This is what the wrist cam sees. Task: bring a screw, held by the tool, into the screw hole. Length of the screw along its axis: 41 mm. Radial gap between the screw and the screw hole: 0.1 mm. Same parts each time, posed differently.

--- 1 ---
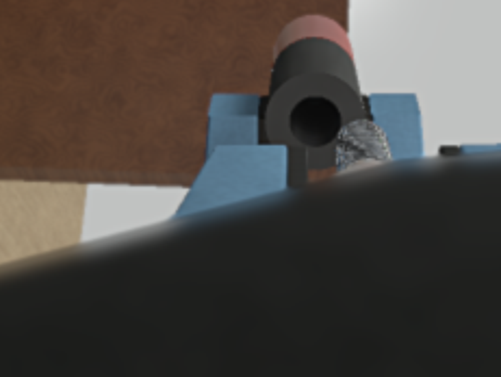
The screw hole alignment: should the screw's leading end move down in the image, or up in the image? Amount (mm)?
Up, 0.8 mm
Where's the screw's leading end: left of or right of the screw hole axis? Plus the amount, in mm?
Right, 5.1 mm
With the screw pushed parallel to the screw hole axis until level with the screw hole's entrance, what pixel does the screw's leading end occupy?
(358, 128)
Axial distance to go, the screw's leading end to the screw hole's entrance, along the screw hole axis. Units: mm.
Hard to tell from nearly end-on: probably 4 to 21 mm. A side view would help.

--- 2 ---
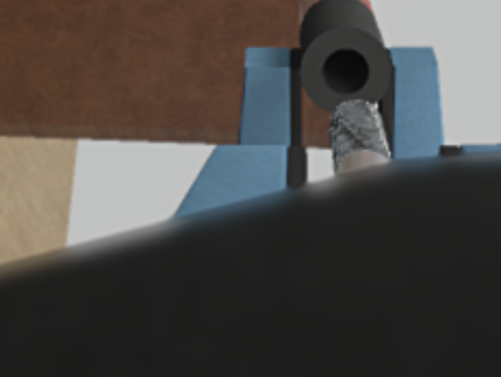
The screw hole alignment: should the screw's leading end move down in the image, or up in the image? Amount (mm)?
0.0 mm
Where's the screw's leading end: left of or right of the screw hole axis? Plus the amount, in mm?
0.0 mm
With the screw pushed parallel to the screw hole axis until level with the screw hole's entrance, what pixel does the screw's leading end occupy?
(345, 71)
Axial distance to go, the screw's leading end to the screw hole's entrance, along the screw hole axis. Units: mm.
Hard to tell from nearly end-on: probably 23 to 41 mm. A side view would help.

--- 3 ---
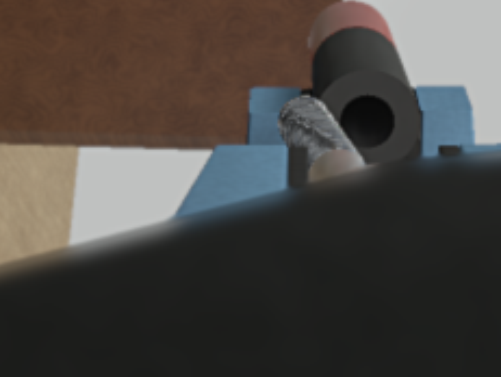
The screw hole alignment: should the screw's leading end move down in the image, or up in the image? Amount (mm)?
Down, 0.2 mm
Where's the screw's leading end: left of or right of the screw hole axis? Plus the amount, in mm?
Left, 7.2 mm
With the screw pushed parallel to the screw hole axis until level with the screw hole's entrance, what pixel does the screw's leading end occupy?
(303, 119)
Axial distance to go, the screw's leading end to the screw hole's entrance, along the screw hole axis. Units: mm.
Hard to tell from nearly end-on: probably 0 to 13 mm. A side view would help.

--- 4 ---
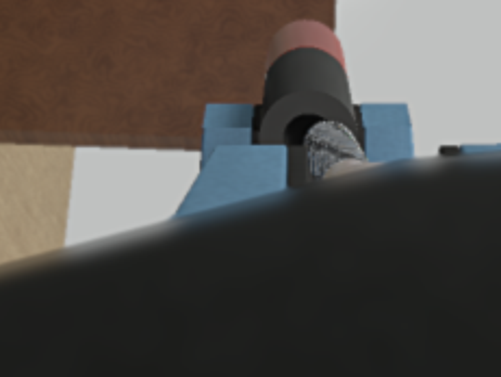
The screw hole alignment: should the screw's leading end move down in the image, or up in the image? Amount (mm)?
Down, 2.1 mm
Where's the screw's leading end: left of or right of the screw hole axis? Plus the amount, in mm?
Right, 2.1 mm
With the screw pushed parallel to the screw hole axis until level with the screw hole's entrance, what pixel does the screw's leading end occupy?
(325, 121)
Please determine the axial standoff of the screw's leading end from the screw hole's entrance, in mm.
11.1 mm

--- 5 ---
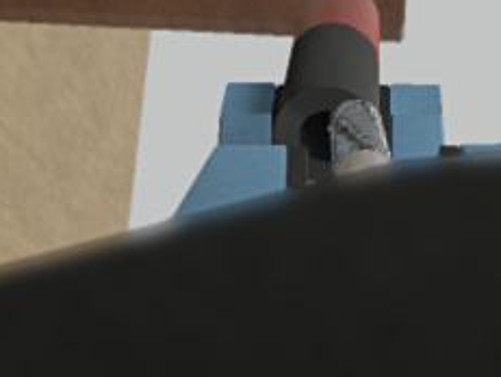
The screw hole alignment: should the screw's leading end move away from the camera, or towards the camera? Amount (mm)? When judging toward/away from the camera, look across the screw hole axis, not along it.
Away, 1.9 mm
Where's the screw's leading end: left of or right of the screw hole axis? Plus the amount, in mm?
Right, 3.1 mm
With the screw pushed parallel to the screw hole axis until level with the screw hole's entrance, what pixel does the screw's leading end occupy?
(355, 122)
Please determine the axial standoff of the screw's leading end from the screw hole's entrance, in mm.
0.5 mm

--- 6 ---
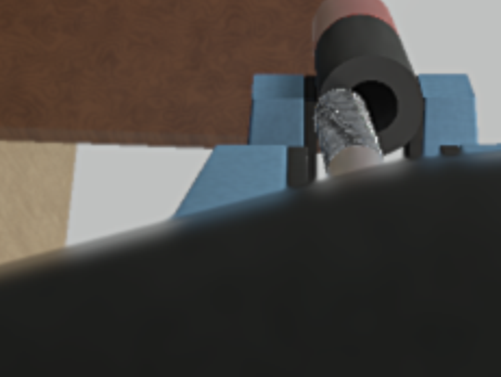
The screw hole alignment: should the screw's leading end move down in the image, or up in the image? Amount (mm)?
Up, 0.5 mm
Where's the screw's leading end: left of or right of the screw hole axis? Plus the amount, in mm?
Left, 3.5 mm
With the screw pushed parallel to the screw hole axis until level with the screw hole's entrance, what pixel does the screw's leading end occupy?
(339, 111)
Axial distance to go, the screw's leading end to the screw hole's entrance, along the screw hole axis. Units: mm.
Hard to tell from nearly end-on: probably 0 to 13 mm. A side view would help.

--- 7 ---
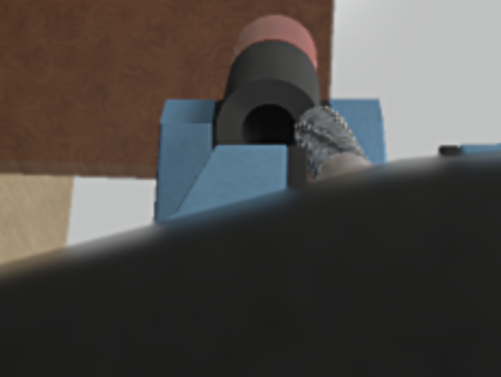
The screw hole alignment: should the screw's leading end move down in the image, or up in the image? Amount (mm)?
0.0 mm
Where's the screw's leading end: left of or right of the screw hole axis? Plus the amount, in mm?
Right, 5.7 mm
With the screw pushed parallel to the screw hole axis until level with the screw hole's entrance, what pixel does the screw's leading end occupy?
(320, 130)
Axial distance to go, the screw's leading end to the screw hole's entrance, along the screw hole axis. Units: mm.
Hard to tell from nearly end-on: probably 0 to 12 mm. A side view would help.

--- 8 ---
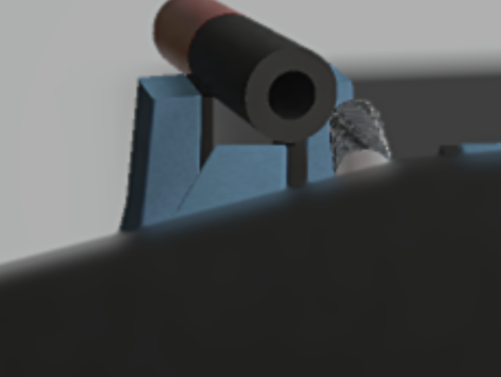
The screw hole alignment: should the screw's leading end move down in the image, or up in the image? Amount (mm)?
Up, 0.2 mm
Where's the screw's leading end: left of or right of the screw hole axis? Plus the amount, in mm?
Right, 2.2 mm
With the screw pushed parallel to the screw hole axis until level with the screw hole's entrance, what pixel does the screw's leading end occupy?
(309, 95)
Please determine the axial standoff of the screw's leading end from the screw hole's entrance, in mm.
14.9 mm
